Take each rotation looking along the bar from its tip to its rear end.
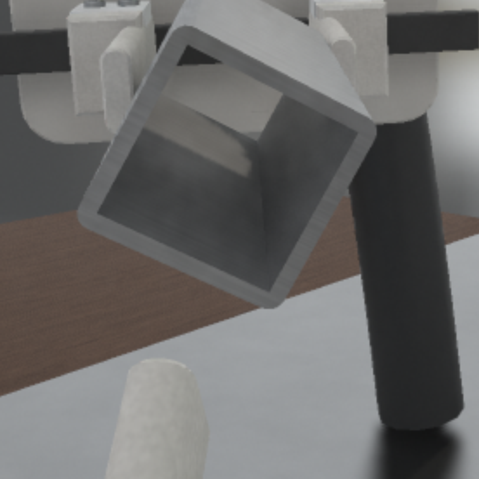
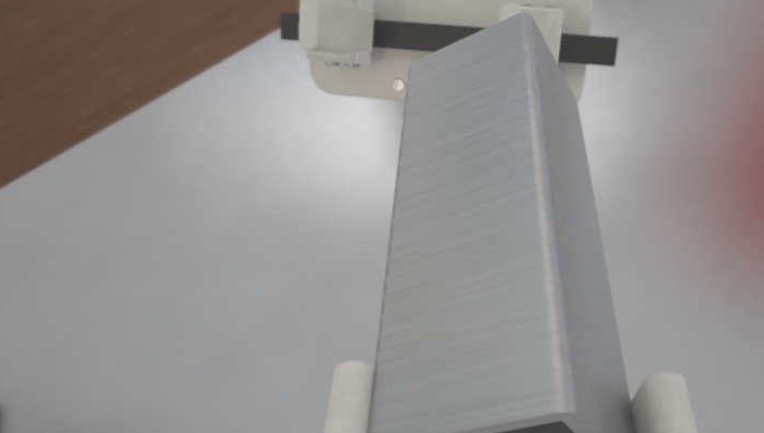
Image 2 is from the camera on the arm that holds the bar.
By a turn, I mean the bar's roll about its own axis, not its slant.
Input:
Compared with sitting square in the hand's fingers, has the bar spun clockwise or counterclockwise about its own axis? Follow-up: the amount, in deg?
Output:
clockwise, 31 degrees
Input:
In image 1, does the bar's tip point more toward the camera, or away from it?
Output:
toward
